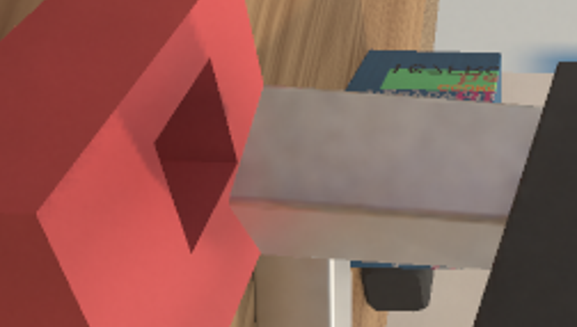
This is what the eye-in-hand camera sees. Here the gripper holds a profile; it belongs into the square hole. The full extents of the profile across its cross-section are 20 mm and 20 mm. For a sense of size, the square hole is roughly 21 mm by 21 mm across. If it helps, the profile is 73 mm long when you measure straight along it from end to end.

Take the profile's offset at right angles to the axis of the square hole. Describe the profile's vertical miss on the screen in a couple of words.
Too far down

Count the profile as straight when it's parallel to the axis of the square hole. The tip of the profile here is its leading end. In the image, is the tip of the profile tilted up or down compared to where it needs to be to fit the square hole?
up

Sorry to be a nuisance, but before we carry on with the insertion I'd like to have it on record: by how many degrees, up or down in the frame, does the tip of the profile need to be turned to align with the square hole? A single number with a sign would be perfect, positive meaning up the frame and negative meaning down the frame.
-3°

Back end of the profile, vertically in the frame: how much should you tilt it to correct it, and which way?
3°, up

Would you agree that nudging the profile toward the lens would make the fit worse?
No

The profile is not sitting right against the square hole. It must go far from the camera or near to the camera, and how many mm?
Near to the camera, by 2.1 mm.

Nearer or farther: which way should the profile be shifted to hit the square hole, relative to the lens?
Nearer

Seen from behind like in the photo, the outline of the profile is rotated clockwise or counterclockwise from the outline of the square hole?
counterclockwise

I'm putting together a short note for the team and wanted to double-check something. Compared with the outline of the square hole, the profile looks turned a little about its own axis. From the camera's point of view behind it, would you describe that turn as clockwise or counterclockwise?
Counterclockwise

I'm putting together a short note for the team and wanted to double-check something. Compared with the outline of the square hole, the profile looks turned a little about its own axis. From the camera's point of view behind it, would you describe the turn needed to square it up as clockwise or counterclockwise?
Clockwise
